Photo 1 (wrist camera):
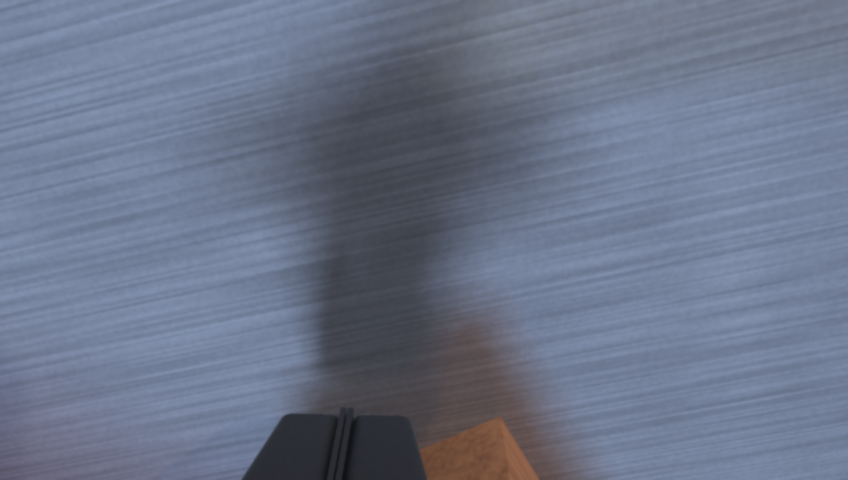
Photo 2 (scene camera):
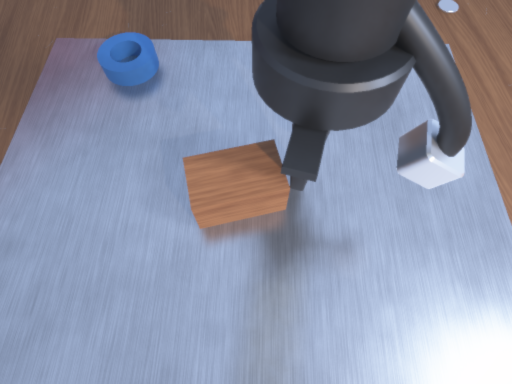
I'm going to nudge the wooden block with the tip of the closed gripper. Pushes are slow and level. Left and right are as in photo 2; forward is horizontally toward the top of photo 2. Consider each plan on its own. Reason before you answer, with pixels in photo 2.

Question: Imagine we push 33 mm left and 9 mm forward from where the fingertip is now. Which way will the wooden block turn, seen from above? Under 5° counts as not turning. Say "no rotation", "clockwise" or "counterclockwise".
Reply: Center of mass: (236, 184)
Path: (298, 181) to (258, 172)
Looking along the push, its line passes 21 mm right of the center of mass.
Pushing on the right turns it counterclockwise.
Answer: counterclockwise

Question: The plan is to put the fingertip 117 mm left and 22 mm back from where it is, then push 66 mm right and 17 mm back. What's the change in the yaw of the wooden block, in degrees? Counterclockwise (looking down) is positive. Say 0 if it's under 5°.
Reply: Center of mass: (236, 184)
Path: (155, 205) to (236, 224)
Looking along the push, its line passes 30 mm right of the center of mass.
Pushing on the right turns it counterclockwise.
Answer: 36

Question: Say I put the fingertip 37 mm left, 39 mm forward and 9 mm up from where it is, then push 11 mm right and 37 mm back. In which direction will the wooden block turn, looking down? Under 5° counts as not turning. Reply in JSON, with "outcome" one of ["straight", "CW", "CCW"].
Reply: Center of mass: (236, 184)
Path: (254, 136) to (268, 173)
Looking along the push, its line passes 27 mm left of the center of mass.
Pushing on the left turns it clockwise.
Answer: {"outcome": "CW"}
